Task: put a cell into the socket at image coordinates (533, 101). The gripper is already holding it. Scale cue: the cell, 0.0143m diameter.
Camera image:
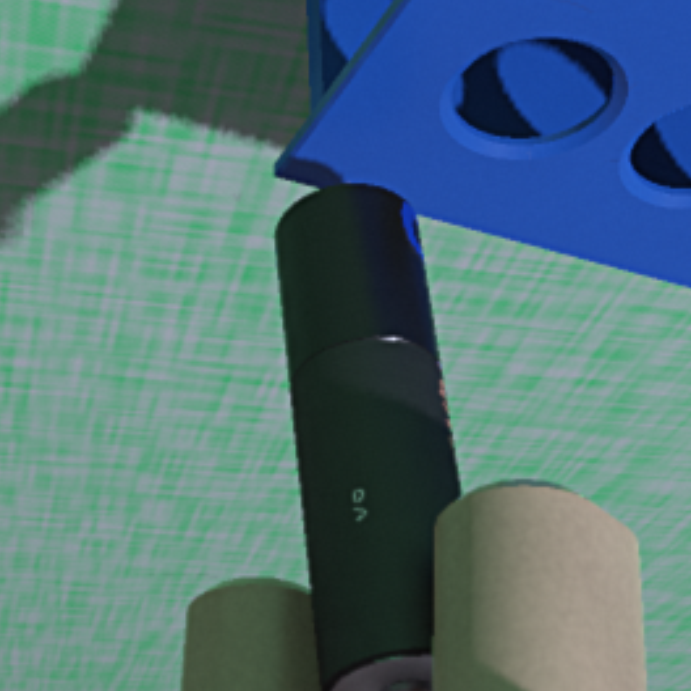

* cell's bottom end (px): [346, 231]
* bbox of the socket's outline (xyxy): [452, 45, 615, 152]
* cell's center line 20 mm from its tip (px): [368, 397]
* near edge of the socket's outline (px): [534, 45]
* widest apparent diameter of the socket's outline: 166 px
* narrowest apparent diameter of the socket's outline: 104 px
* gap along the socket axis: 8 mm
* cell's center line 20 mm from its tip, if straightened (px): [354, 413]
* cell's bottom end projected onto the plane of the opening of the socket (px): [342, 161]
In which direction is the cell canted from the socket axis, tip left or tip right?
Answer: left
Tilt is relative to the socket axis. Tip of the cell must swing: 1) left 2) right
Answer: 2
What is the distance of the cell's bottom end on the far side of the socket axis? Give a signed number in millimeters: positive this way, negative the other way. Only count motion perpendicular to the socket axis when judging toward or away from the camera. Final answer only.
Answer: 7
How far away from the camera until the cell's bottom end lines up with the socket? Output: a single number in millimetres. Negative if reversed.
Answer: -7
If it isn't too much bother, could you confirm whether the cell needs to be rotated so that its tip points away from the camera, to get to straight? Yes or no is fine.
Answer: No
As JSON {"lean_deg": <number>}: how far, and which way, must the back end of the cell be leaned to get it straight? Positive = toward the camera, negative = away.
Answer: {"lean_deg": -7}
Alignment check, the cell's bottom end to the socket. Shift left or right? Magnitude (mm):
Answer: 19 mm right
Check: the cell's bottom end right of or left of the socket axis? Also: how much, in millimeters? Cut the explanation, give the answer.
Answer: 19 mm left
